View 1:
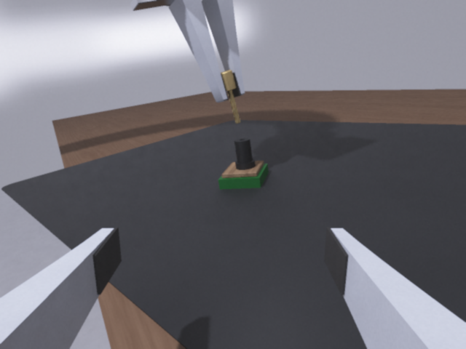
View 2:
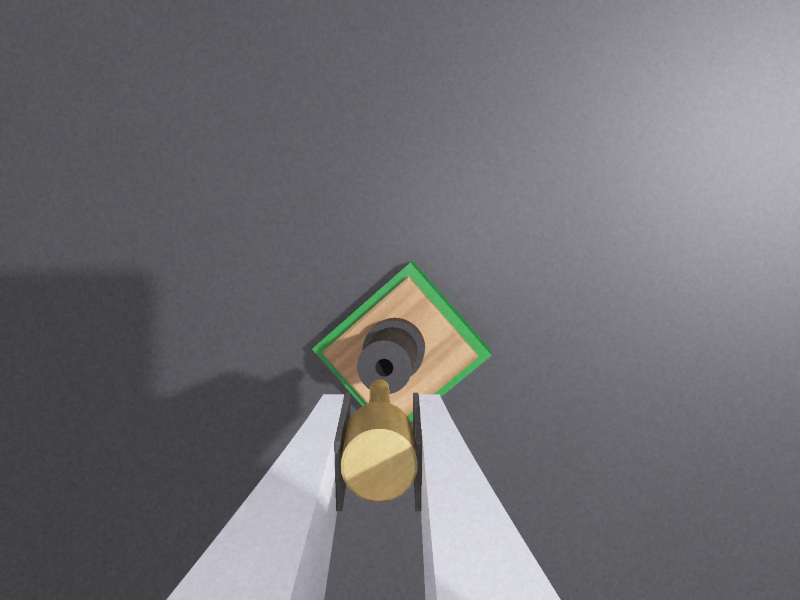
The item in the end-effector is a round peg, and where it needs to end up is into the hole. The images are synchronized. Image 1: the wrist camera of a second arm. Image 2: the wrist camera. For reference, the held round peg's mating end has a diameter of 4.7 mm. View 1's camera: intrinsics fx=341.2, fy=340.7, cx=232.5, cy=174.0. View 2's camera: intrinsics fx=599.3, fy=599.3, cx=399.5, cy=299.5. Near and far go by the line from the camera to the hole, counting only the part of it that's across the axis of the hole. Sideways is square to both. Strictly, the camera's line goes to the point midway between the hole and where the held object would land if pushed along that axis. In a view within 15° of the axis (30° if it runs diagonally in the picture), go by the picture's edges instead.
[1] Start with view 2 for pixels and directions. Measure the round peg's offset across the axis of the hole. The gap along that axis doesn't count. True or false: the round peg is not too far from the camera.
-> False

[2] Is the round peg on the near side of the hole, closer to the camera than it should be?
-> No

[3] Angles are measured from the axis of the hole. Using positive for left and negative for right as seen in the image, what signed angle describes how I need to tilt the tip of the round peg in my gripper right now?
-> -7.1°

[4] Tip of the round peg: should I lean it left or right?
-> Right.

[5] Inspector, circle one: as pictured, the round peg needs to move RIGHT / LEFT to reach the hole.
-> Left

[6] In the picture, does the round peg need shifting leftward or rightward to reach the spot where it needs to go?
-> It needs shifting leftward.

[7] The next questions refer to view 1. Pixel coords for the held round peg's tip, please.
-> (238, 122)

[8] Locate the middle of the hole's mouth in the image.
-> (242, 139)

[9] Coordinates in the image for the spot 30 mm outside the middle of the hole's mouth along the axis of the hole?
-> (237, 107)

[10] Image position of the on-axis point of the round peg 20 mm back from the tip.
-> (232, 101)

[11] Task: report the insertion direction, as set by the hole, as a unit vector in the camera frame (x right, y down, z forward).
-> [0.14, 0.94, 0.30]

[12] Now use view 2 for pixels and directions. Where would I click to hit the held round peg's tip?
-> (379, 388)

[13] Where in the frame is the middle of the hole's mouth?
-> (384, 367)

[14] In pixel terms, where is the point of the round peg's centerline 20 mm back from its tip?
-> (379, 414)

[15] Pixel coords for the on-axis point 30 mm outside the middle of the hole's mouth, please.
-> (366, 399)

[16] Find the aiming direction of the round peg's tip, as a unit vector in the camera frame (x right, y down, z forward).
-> [-0.03, -0.13, 0.99]

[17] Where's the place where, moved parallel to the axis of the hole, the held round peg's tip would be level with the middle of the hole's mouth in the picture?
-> (387, 371)

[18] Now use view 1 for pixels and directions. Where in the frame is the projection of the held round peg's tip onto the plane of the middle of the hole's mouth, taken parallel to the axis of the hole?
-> (240, 139)

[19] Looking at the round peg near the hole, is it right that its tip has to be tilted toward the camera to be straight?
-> Yes

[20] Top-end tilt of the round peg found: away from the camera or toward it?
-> The top end is tilted 3.9° toward the camera.

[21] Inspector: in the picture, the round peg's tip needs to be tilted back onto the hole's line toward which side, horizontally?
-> Left
